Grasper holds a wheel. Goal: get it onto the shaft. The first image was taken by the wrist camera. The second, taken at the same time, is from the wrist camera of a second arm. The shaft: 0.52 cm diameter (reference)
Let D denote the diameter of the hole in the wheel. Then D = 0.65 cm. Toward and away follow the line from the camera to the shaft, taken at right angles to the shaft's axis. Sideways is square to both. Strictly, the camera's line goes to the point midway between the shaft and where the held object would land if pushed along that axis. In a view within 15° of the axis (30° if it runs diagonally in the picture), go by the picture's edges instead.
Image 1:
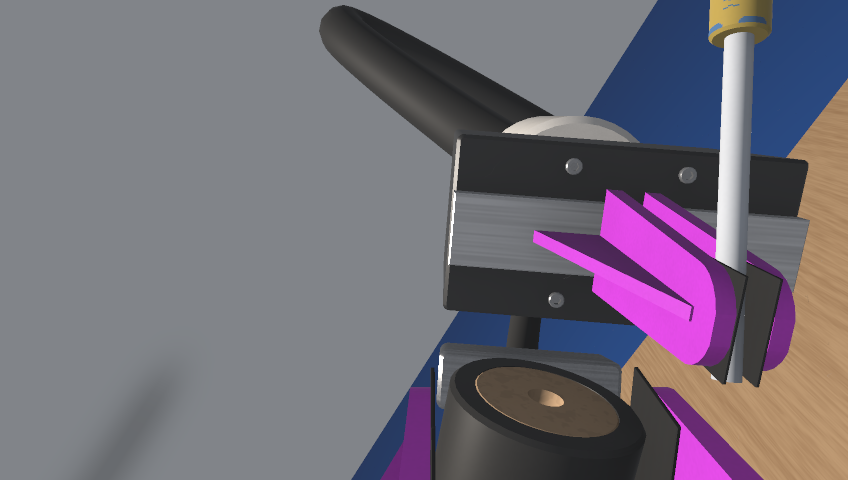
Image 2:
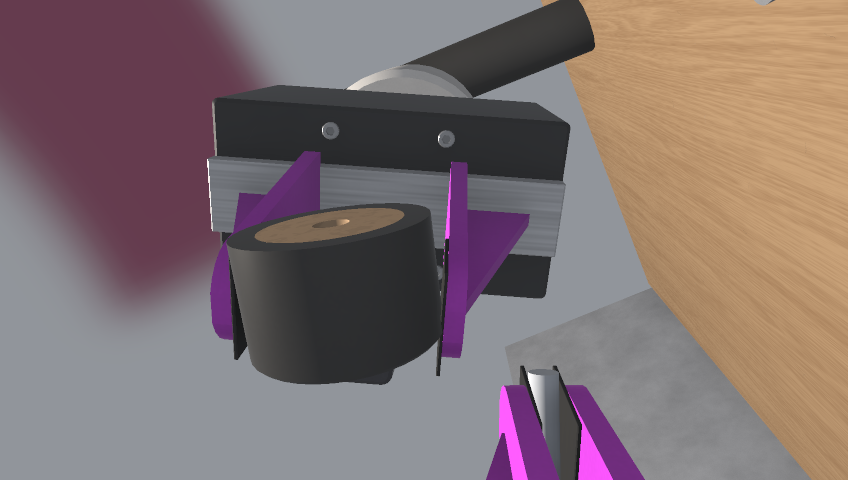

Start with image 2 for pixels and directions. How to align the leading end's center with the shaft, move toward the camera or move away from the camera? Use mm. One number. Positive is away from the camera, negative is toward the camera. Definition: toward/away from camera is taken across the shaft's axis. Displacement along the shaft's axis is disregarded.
-4.1
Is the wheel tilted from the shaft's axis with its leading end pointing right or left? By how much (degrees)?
right, 6°
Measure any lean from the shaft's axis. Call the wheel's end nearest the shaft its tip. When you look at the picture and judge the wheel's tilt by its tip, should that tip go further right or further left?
The tip should go further left.
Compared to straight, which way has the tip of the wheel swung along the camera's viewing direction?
Away from the camera
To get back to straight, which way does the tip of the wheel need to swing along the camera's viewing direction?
Toward the camera
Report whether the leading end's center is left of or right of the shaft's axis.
left
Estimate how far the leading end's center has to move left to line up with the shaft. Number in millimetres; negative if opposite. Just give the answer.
-34.5
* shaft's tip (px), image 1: (726, 380)
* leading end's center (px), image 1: (545, 397)
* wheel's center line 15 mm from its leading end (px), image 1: (528, 471)
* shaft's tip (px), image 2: (543, 372)
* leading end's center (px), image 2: (349, 339)
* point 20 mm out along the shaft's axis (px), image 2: (541, 257)
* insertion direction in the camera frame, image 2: [0.01, 1.00, -0.02]
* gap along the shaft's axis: 5.2 mm
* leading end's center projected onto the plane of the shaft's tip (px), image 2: (349, 367)
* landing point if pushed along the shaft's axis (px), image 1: (547, 368)
